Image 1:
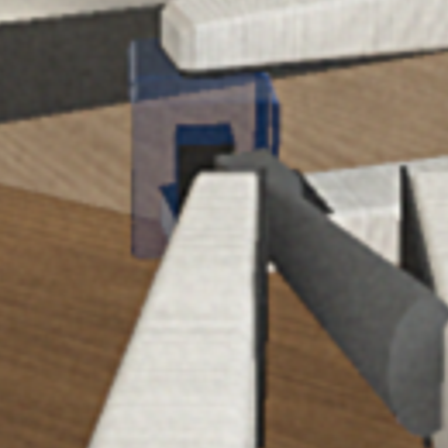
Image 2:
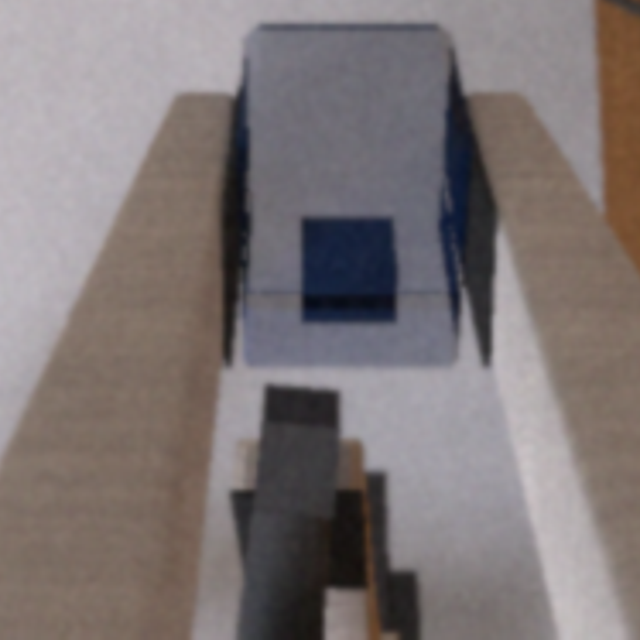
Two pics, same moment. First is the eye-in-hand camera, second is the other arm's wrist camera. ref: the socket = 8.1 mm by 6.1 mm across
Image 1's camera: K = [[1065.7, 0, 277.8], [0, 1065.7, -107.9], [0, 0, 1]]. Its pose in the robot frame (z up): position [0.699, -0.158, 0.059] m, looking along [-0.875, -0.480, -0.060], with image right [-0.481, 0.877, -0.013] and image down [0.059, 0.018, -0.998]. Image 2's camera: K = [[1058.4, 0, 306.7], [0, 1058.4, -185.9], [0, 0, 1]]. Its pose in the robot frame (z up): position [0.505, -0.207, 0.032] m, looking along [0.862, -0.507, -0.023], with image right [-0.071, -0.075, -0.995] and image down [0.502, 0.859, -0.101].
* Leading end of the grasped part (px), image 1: (240, 188)
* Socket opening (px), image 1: (206, 181)
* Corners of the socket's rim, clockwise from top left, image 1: (177, 145), (235, 143), (234, 215), (177, 218)
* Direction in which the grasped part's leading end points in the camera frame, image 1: [-0.37, -0.07, 0.93]
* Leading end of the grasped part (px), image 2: (302, 405)
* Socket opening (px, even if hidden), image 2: (347, 294)
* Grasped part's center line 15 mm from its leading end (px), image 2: (288, 551)
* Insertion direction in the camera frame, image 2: [0.00, -0.92, -0.39]
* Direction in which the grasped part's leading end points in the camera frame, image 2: [0.09, -0.98, -0.16]
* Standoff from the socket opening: 10.8 mm
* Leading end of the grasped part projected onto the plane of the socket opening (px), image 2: (301, 316)
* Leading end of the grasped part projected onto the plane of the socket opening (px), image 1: (229, 143)
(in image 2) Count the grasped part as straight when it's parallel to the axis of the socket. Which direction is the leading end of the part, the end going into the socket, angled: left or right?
right
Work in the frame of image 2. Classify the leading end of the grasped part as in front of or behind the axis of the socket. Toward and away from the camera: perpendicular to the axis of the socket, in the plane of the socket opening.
In front
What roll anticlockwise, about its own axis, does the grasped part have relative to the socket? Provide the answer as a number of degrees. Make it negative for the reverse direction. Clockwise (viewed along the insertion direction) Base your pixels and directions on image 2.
2
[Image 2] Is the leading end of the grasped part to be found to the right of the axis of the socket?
No
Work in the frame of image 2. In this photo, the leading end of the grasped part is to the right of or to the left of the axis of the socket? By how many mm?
4.0 mm left
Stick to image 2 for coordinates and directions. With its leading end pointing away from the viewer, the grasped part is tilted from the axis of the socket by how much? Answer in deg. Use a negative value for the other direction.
14
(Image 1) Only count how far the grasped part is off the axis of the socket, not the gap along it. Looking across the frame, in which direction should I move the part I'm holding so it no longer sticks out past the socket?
To the left.
